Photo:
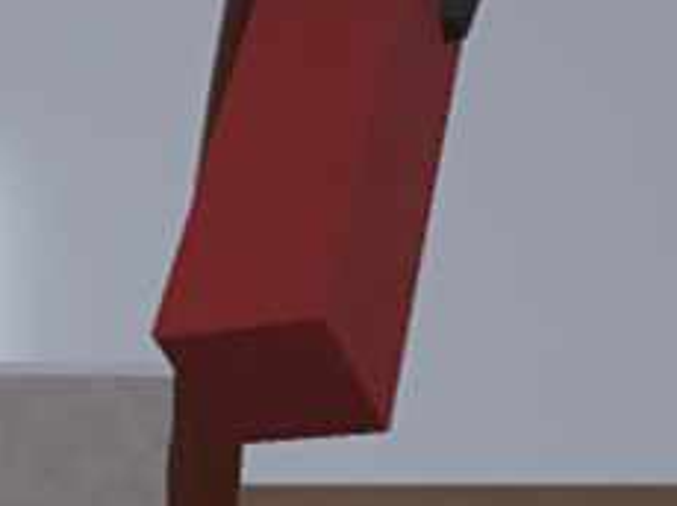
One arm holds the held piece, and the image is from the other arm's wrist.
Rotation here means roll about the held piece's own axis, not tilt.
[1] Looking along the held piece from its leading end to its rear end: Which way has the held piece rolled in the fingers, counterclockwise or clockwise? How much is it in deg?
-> Counterclockwise, 10 degrees

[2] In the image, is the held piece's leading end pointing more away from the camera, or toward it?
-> Toward
